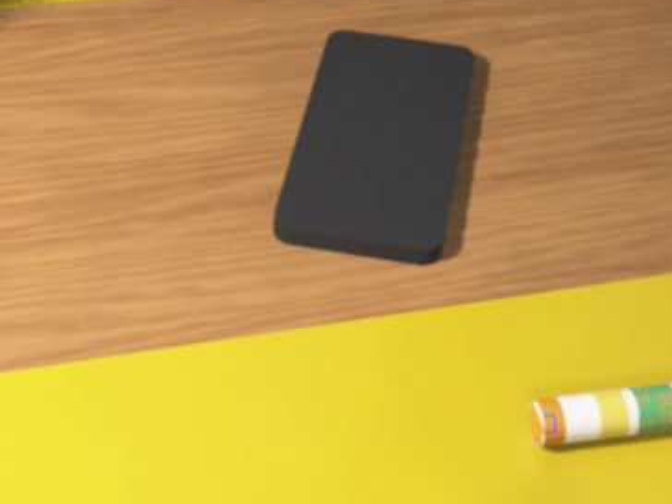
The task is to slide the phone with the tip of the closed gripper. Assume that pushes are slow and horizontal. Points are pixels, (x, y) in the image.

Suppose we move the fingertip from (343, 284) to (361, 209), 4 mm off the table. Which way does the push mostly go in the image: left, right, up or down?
up

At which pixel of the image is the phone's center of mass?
(380, 138)

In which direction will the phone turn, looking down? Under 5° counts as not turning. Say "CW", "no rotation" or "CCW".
no rotation
